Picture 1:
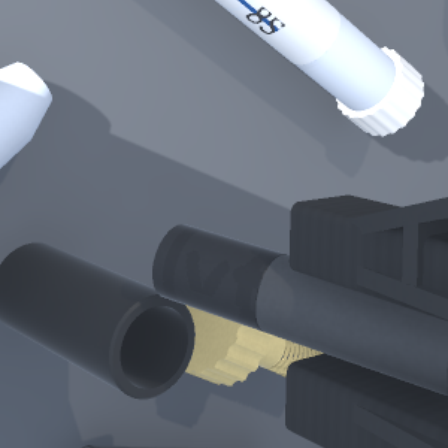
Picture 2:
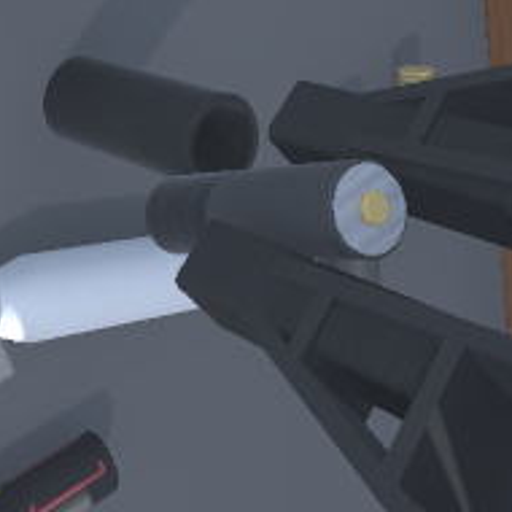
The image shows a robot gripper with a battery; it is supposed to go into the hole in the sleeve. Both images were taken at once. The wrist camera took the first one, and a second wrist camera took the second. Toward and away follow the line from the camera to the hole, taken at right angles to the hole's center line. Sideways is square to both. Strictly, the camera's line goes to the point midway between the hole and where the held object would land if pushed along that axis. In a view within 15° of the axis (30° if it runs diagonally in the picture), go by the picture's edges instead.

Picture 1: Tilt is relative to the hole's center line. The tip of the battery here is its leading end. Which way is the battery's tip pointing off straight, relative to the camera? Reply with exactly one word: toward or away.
toward
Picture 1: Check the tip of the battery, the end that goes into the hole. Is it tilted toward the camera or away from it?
Toward the camera
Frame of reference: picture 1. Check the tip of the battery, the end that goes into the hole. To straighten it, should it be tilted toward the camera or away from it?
Away from it
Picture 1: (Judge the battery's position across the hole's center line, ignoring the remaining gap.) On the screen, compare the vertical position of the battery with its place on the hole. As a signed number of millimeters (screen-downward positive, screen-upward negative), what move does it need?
+11.9 mm
